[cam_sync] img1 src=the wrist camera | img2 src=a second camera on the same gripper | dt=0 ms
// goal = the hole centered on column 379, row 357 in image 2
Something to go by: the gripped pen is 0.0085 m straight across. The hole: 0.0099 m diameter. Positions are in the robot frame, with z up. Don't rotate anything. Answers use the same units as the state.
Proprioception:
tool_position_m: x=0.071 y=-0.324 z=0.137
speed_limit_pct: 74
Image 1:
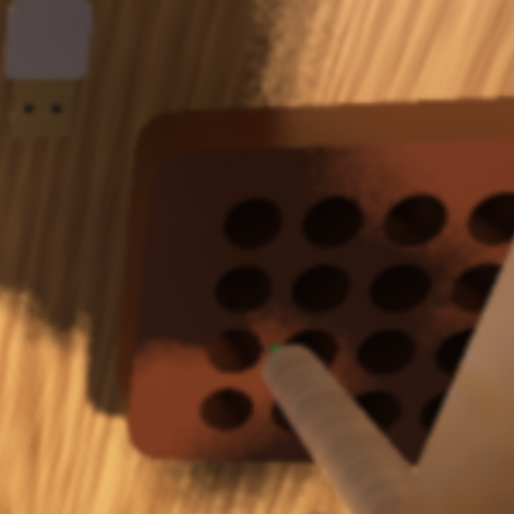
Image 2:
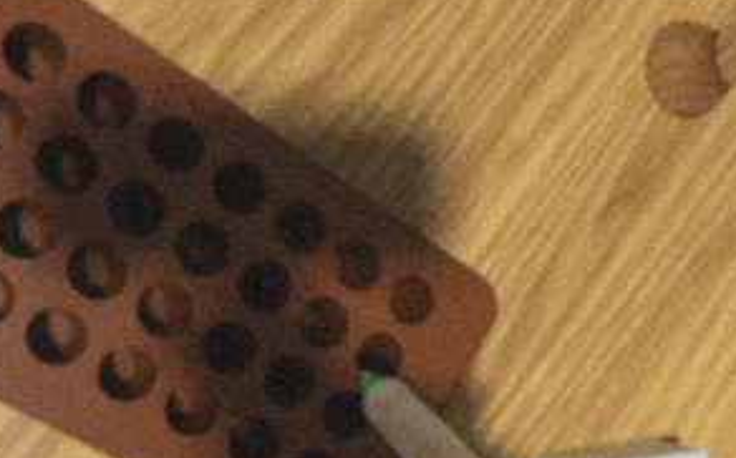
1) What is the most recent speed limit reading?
74%
